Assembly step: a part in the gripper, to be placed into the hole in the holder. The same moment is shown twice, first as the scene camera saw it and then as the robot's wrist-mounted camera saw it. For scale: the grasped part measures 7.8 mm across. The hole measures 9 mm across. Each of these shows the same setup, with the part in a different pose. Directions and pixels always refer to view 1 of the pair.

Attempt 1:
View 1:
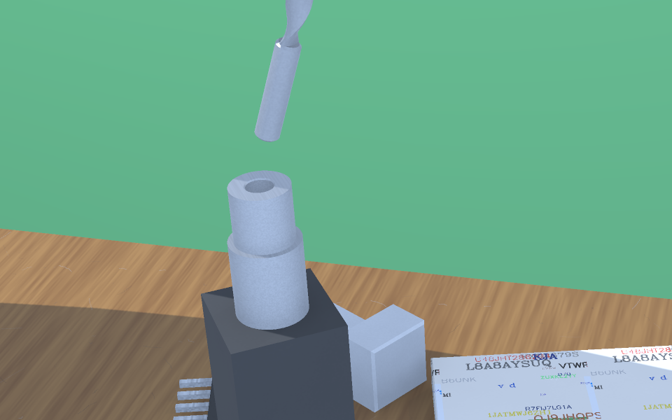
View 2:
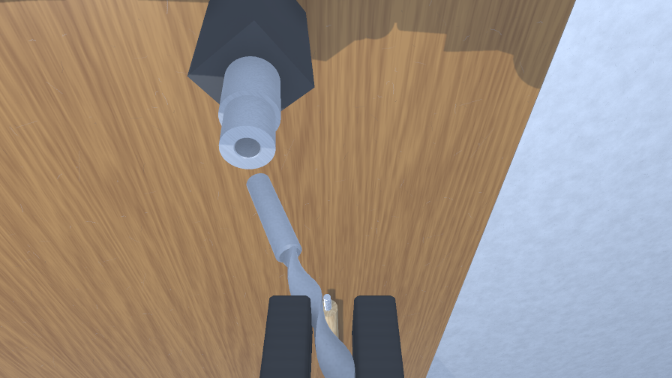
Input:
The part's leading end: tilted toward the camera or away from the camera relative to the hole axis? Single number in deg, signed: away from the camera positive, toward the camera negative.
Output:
7
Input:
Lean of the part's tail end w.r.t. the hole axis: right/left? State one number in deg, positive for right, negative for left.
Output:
16
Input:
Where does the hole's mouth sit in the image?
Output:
[259, 185]
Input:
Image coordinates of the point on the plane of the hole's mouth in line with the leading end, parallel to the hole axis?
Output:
[271, 186]
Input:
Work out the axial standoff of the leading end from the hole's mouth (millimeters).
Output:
17.3 mm

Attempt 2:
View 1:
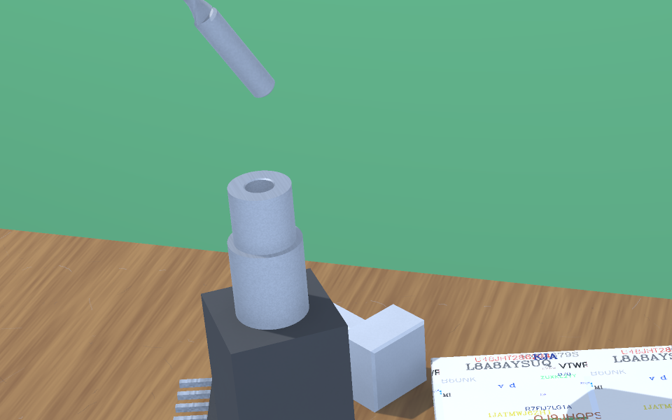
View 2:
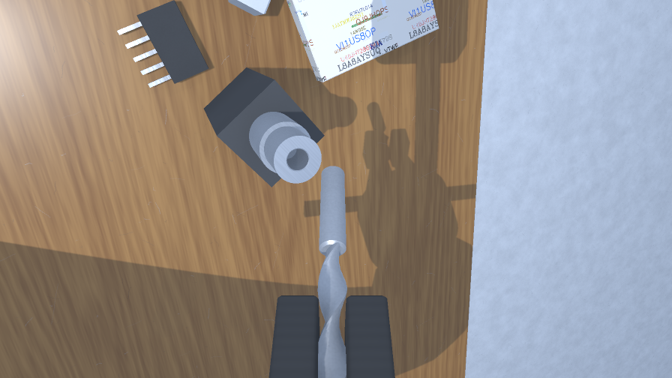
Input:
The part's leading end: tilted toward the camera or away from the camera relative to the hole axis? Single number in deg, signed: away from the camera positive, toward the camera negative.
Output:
15
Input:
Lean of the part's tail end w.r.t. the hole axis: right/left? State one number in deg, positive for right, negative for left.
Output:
-28
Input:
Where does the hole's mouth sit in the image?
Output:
[259, 185]
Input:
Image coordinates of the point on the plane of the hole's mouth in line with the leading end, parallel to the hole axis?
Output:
[274, 181]
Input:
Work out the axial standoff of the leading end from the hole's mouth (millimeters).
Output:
31.2 mm

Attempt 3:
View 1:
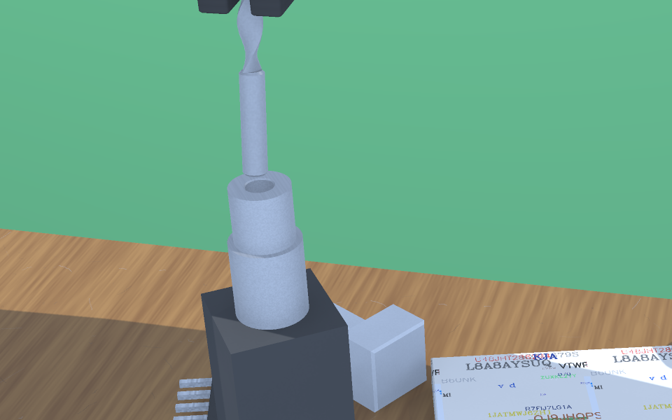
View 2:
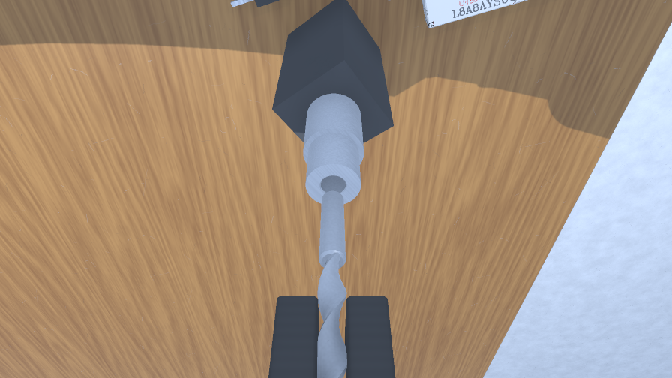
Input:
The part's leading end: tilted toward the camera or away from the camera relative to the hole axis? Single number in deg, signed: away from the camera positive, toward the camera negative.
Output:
-8
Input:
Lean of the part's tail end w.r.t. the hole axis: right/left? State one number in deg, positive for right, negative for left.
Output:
4
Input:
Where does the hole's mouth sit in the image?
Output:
[259, 185]
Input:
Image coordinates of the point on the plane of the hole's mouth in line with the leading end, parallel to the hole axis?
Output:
[256, 188]
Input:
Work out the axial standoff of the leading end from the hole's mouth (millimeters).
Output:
4.9 mm

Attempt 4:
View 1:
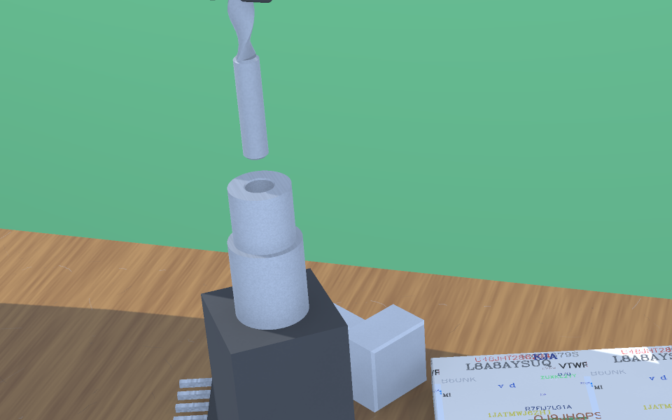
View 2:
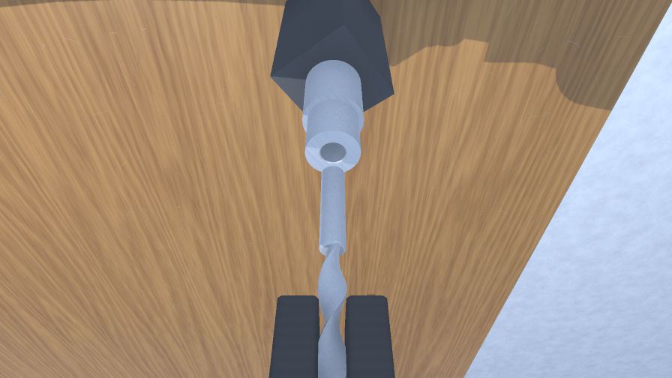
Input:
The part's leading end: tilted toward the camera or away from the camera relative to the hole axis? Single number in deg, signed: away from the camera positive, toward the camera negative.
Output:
0
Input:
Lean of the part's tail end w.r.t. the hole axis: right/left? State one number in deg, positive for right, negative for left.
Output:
0
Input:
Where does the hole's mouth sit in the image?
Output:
[259, 185]
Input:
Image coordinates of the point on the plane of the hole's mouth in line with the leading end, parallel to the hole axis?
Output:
[259, 185]
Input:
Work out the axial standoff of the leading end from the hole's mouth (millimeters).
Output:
10.4 mm

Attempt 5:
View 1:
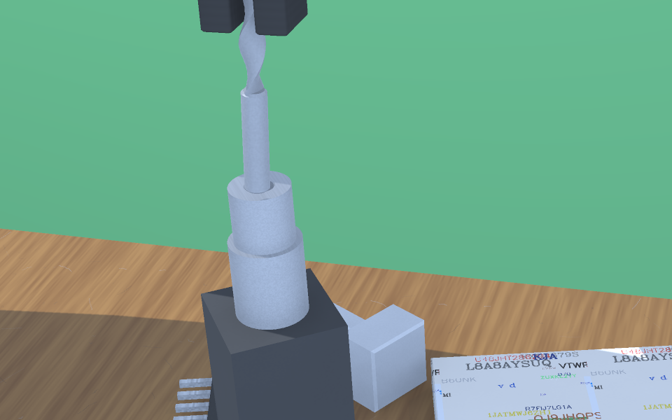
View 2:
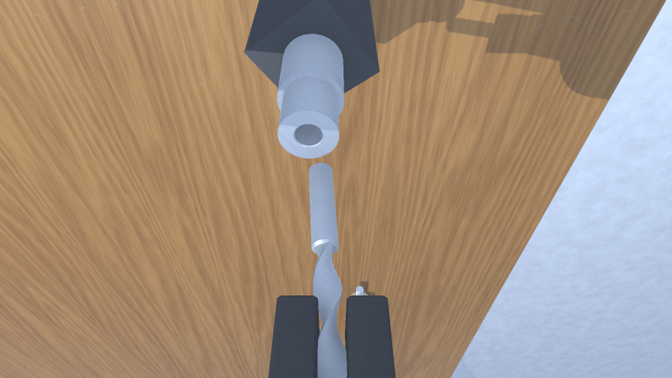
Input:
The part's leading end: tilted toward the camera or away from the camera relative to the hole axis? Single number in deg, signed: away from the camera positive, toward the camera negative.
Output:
1
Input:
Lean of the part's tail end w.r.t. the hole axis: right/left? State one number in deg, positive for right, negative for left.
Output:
3
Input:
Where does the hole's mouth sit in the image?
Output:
[259, 185]
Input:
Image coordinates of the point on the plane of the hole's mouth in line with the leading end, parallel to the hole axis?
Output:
[258, 202]
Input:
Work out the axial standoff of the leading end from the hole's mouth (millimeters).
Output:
4.8 mm

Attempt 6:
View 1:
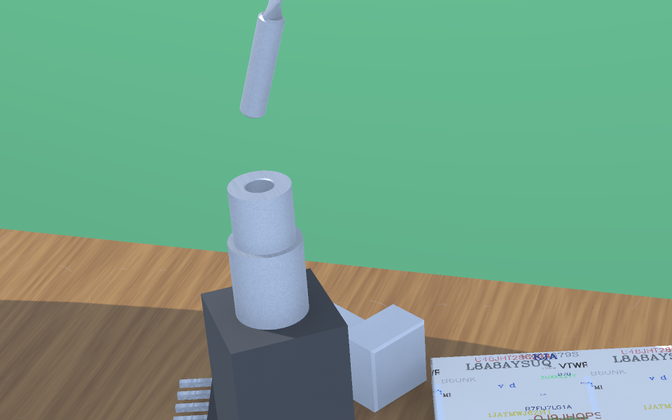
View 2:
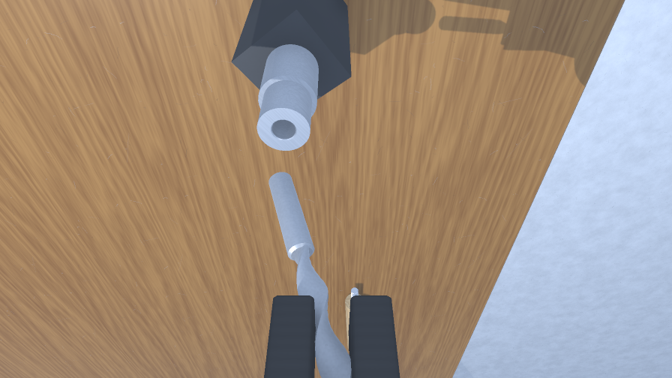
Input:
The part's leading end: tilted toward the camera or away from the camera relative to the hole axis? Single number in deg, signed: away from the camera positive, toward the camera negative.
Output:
6
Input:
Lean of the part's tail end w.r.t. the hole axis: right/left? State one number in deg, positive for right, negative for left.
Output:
15
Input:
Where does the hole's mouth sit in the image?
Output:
[259, 185]
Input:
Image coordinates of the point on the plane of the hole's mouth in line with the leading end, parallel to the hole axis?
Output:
[259, 187]
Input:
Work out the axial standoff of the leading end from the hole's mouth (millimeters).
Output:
25.4 mm
